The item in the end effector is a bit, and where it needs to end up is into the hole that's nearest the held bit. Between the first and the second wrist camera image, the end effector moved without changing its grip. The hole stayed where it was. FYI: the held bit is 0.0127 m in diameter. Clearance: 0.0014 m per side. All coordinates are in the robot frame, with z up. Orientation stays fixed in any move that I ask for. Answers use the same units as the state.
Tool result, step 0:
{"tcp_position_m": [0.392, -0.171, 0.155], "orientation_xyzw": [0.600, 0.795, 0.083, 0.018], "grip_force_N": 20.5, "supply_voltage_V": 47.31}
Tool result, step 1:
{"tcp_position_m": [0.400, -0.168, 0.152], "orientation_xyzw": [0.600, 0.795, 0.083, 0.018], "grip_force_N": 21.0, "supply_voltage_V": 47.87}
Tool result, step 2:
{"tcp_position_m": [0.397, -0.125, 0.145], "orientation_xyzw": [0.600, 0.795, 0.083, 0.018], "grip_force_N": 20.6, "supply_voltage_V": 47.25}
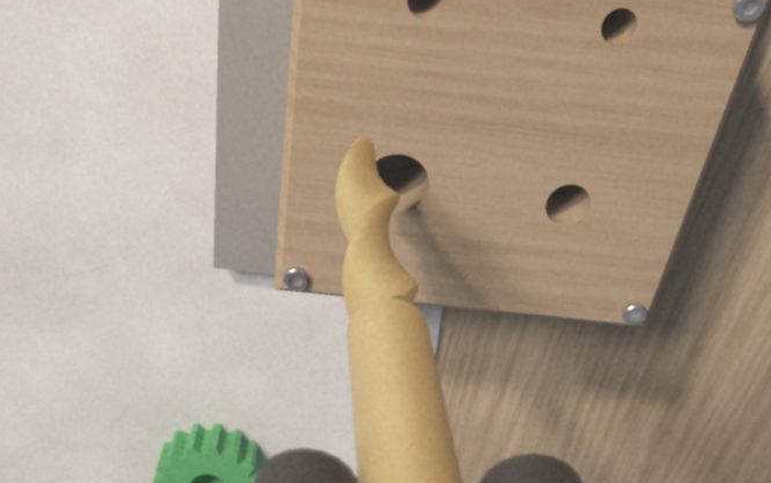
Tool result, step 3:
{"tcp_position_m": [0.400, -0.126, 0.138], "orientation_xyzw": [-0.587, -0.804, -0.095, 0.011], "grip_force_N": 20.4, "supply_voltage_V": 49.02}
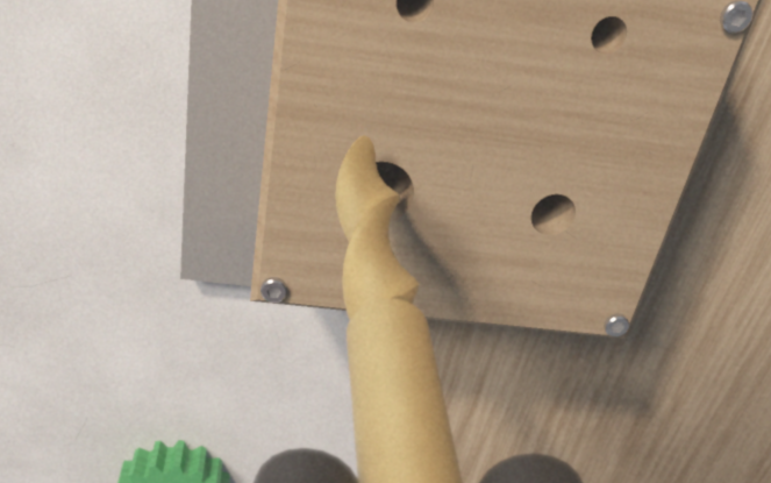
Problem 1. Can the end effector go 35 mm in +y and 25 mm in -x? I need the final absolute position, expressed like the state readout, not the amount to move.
[0.375, -0.091, 0.138]

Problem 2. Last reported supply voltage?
49.02 V

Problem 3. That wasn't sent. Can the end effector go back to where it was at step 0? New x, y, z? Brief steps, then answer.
Now at [0.400, -0.126, 0.138]
Move by [-0.008, -0.045, 0.017]
x: 0.400 - 0.008 = 0.392
y: -0.126 - 0.045 = -0.171
z: 0.138 + 0.017 = 0.155
Answer: [0.392, -0.171, 0.155]
